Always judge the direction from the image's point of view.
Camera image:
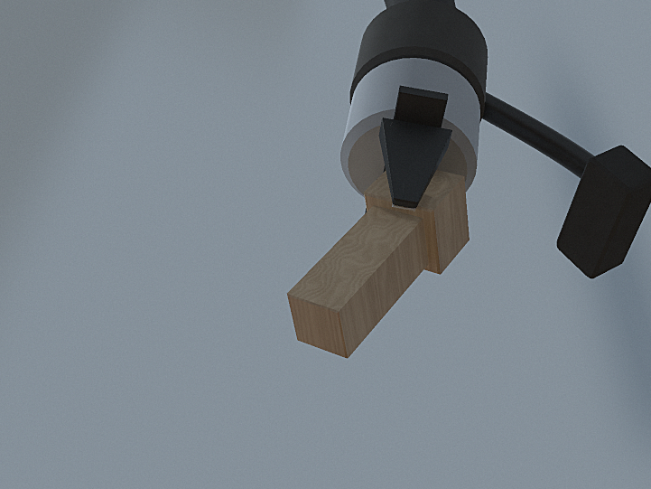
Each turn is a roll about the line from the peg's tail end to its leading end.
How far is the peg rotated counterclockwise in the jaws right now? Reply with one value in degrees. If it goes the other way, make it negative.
17
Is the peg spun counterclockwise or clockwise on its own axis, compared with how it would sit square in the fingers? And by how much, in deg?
counterclockwise, 17 degrees
